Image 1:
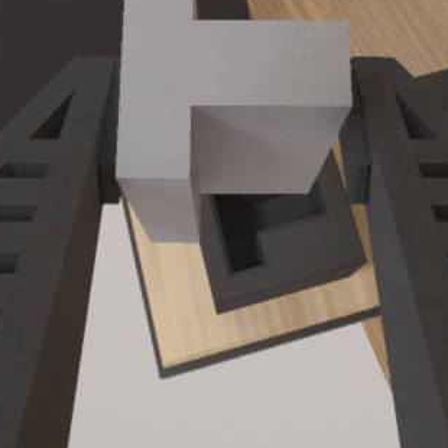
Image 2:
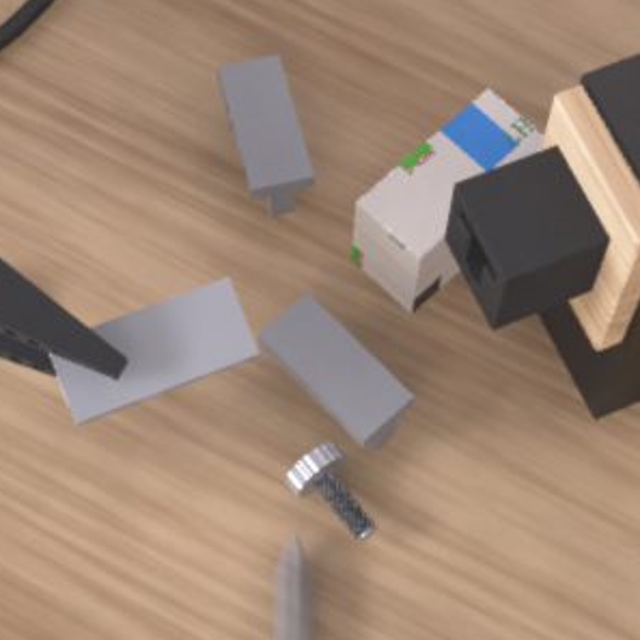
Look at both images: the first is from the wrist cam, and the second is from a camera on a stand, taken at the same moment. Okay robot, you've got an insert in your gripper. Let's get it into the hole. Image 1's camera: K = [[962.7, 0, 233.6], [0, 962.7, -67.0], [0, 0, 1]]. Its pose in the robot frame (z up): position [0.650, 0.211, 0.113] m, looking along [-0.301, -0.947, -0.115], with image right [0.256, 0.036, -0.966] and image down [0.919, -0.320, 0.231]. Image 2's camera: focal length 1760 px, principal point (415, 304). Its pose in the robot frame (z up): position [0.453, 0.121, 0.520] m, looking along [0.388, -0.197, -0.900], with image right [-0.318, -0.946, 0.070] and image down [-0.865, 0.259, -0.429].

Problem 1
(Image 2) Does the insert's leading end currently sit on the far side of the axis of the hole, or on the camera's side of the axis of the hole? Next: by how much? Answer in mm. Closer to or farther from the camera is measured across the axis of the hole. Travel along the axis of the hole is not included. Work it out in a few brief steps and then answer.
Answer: Tip at (240, 323), hole at (473, 258)
Gap along the axis ≈ 66.5 mm
Pushed straight in, it lands at (471, 233)
Its miss has a component of 7.8 px towards the camera
Scale that way ≈ 1.04 px/mm
Offset = 7.8 / 1.04 = 7.5 mm
So: 7.5 mm to the camera's side

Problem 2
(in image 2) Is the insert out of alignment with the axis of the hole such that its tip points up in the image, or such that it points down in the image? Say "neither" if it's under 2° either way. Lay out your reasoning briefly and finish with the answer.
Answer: Tip at (240, 323)
30 mm back along its center line: (130, 364)
If it were straight, that would be at (131, 365)
The difference has a component of 1.1 px up in the image
At about 3.95 px/mm, that's 1.1 / 3.95 = 0.3 mm
Its back end leans asin(0.3 / 30) = 1° that way, so its tip points down in the image
So: neither

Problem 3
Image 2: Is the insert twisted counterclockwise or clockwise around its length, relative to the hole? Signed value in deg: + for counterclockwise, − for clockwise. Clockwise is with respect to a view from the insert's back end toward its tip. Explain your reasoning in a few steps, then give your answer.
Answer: Across its tip, its midline runs from (225, 285) to (255, 360)
Matched to the hole, that would run from (225, 288) to (256, 357)
So it's rolled about 15° clockwise
So: -15

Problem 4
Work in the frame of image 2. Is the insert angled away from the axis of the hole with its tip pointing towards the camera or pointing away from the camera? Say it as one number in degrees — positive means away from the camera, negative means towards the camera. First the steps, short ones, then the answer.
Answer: If it were straight, the insert would be seen about 82° from end-on
It's seen about 82° from end-on
Its back end leans 82 - 82 = 0°
So: 0
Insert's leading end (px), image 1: (230, 163)
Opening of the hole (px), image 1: (270, 204)
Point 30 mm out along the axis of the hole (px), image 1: (277, 175)
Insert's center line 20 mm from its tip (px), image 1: (232, 130)
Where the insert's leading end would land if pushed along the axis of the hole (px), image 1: (229, 231)
